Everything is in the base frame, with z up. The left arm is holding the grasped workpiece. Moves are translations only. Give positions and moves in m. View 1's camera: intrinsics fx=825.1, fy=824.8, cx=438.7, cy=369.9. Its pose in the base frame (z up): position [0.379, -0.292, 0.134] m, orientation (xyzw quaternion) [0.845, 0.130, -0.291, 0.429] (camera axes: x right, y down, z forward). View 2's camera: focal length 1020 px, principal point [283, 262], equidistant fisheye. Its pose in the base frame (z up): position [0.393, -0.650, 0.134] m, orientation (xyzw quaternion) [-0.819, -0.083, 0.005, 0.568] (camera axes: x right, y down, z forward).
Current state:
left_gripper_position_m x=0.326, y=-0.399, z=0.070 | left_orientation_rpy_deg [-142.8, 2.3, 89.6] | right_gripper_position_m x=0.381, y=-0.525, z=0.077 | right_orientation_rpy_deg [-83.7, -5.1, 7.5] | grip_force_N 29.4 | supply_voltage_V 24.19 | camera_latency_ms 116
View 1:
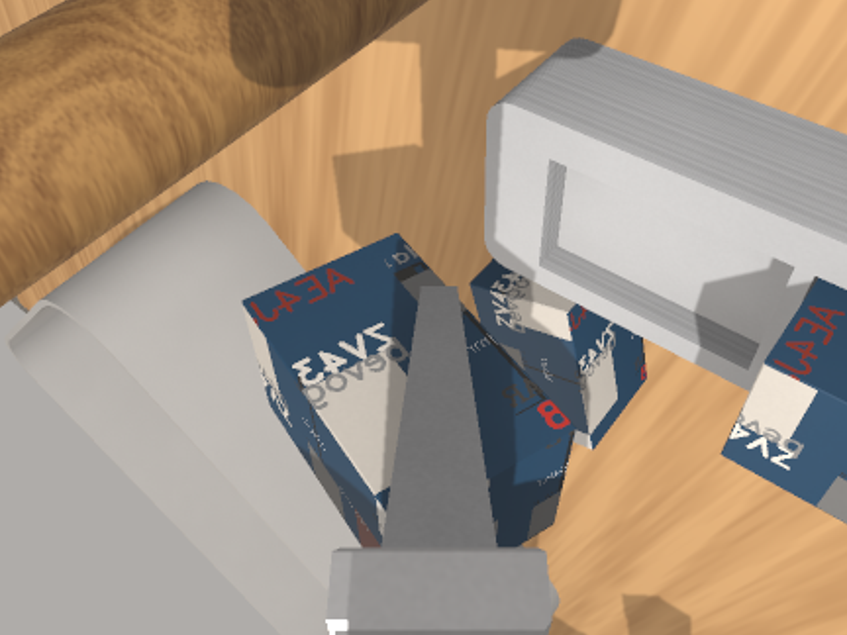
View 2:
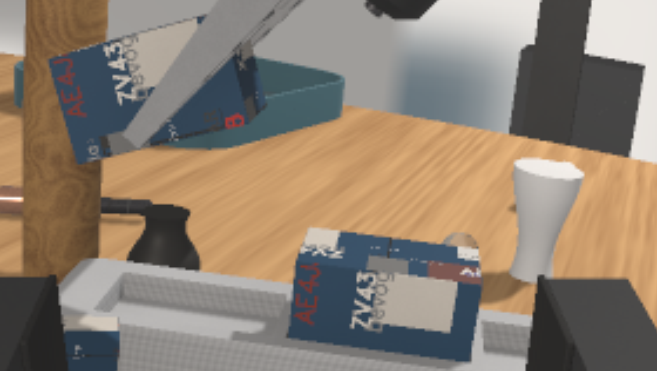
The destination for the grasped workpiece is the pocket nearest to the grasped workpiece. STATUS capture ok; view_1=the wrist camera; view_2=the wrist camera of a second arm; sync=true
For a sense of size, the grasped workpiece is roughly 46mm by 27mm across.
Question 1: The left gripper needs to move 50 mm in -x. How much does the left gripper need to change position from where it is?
x=-0.050, y=0.000, z=0.000
